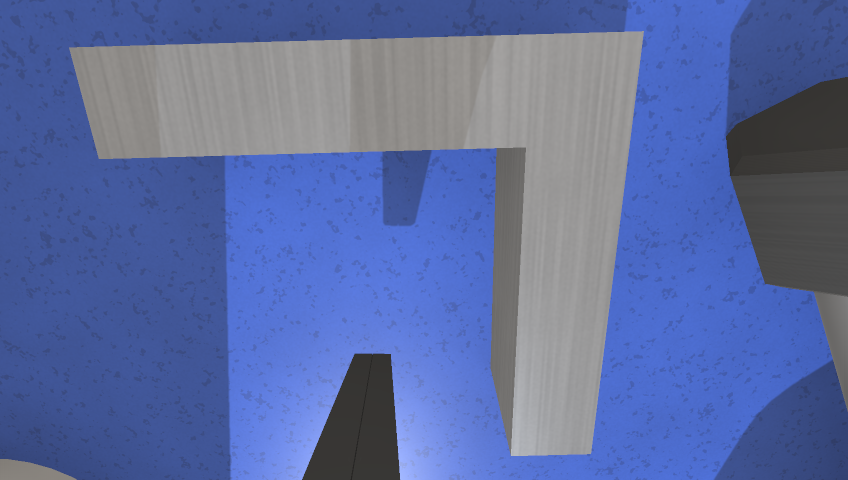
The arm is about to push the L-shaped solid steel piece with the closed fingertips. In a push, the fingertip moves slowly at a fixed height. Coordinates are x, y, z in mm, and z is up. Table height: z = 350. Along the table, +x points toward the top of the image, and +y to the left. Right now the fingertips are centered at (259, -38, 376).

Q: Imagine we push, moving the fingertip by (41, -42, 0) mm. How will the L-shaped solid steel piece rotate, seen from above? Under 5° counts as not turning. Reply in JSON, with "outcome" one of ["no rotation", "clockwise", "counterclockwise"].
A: {"outcome": "counterclockwise"}
